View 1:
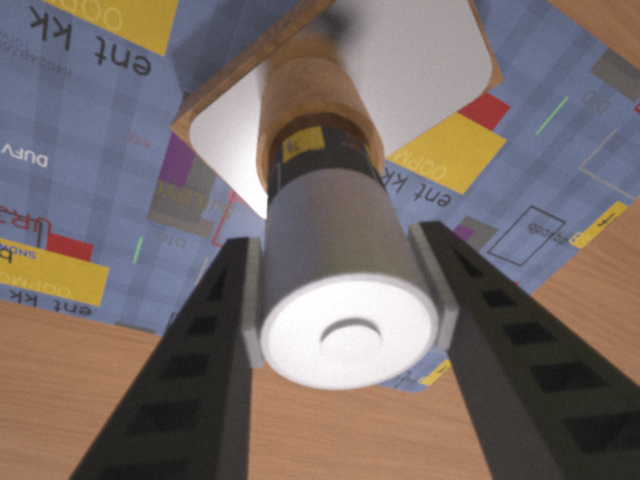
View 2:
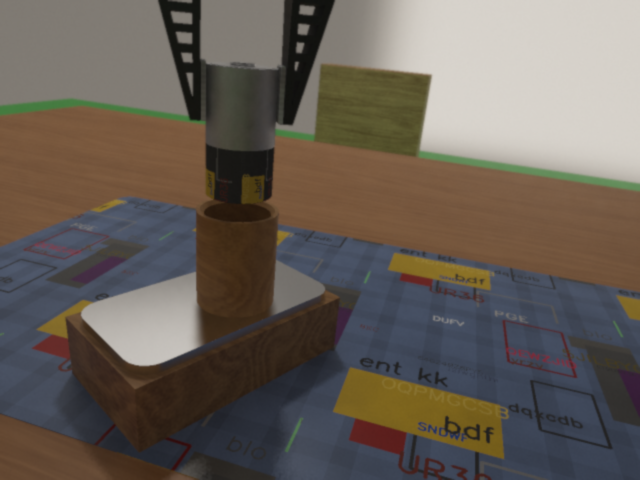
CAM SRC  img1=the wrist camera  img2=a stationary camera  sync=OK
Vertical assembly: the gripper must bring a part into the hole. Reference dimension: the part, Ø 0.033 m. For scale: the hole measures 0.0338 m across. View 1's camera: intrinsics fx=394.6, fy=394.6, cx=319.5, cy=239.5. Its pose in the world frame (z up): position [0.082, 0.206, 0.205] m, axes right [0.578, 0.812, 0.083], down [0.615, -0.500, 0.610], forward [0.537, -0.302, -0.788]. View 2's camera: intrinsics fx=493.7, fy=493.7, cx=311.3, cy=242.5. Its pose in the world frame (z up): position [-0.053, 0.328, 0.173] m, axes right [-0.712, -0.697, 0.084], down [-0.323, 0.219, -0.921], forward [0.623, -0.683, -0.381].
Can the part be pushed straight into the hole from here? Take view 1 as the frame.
Yes. It's lined up and straight, so guide it straight in.
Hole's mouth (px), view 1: (320, 166)
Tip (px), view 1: (321, 178)
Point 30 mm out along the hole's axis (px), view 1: (330, 219)
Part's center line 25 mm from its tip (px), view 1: (330, 225)
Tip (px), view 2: (238, 194)
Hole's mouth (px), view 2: (237, 209)
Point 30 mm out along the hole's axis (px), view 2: (239, 150)
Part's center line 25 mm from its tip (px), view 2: (240, 144)
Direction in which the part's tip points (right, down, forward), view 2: [-0.08, 0.92, 0.38]
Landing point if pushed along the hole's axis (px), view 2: (238, 209)
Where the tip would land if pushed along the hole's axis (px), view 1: (319, 166)
